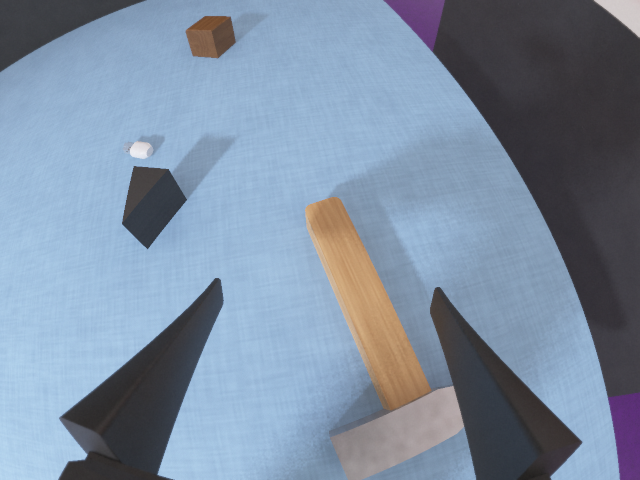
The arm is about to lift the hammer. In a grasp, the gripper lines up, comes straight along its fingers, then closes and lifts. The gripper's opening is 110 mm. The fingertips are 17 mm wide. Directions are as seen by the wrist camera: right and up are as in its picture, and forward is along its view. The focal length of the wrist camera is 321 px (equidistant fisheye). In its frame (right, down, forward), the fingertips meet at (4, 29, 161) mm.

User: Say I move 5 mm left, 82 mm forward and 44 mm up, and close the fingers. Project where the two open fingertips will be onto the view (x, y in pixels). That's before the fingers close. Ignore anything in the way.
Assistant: (247, 217) and (390, 223)

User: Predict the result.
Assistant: It swings in the fingers, since they grip too far from its center of mass.

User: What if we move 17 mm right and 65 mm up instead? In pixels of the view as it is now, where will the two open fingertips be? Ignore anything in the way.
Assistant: (253, 165) and (460, 175)

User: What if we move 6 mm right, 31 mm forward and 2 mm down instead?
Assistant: (247, 285) and (424, 292)
